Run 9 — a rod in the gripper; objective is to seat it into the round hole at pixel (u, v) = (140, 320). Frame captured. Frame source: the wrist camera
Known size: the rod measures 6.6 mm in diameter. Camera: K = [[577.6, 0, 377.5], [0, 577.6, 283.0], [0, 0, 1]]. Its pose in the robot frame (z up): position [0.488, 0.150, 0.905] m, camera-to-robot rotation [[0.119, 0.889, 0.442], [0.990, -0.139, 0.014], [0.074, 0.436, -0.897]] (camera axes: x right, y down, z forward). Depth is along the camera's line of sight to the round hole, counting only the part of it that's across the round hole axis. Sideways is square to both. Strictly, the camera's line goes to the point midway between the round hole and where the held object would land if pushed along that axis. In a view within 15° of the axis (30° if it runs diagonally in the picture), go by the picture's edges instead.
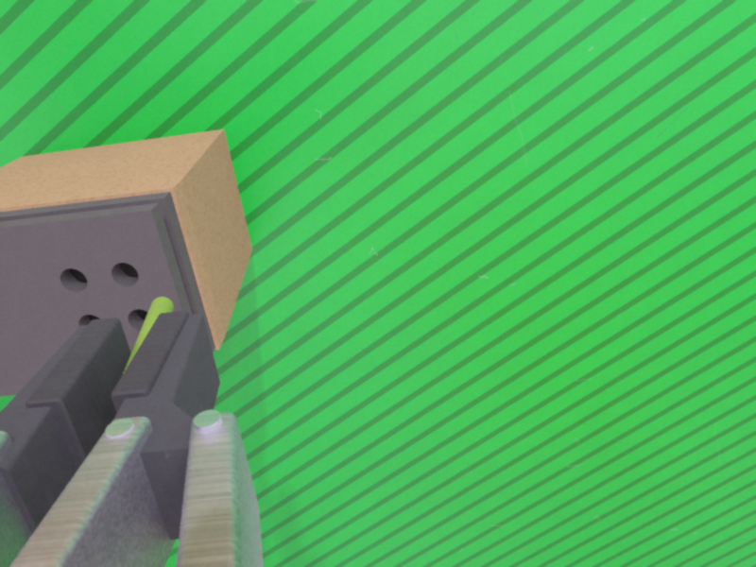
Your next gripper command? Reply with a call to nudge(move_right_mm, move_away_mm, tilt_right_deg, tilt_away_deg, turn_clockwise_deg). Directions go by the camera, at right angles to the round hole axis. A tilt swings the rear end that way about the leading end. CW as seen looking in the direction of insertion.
nudge(-3.0, 17.9, -5, 15, 0)

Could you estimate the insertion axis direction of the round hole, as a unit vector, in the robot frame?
[0.00, 0.07, -1.00]

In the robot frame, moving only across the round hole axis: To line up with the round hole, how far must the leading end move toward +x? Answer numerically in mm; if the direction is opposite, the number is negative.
10.5

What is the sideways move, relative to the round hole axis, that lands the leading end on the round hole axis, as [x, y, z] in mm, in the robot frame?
[10.5, -14.7, -1.0]

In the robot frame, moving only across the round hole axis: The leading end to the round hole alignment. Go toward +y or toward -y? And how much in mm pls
14.7 mm -y
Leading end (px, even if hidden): (162, 306)
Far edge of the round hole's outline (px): (134, 329)
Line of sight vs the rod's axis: 21°
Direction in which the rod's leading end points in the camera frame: [-0.23, -0.30, 0.93]
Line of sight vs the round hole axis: 37°
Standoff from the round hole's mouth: 12.2 mm
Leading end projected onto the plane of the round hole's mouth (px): (174, 288)
